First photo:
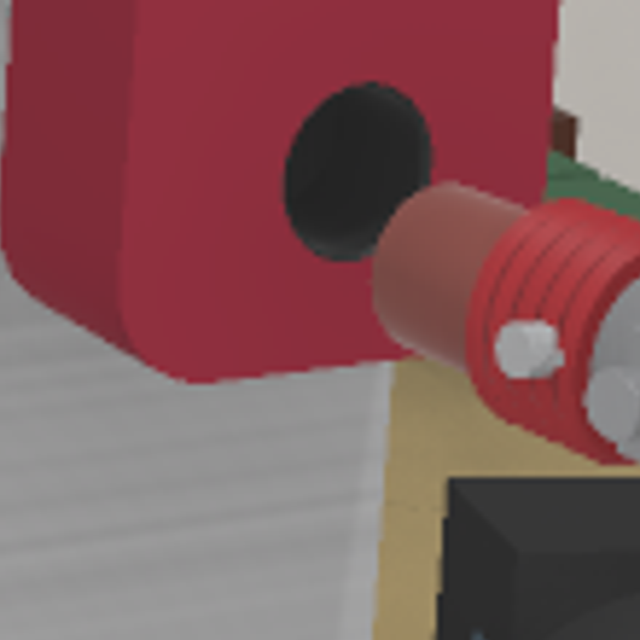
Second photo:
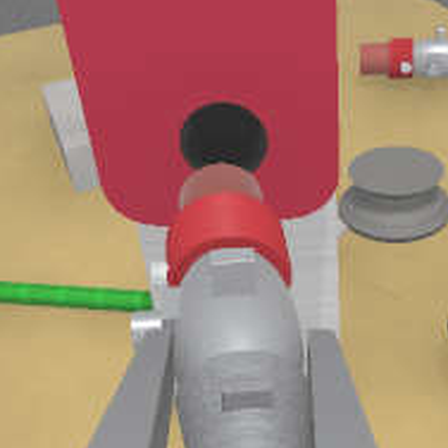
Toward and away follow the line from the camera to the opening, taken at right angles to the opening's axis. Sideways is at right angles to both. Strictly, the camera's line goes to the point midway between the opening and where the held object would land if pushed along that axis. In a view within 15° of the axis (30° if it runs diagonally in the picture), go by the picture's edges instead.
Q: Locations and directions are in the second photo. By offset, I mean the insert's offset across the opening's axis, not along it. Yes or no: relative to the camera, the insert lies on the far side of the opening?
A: Yes
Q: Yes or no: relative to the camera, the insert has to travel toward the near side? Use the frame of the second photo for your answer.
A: Yes
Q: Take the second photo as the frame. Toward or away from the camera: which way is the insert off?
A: Away from the camera
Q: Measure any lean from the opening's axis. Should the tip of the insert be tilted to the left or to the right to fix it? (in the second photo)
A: The tip should be tilted to the right.
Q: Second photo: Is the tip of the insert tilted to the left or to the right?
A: The tip is tilted to the left.
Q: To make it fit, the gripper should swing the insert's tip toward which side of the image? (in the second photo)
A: Right
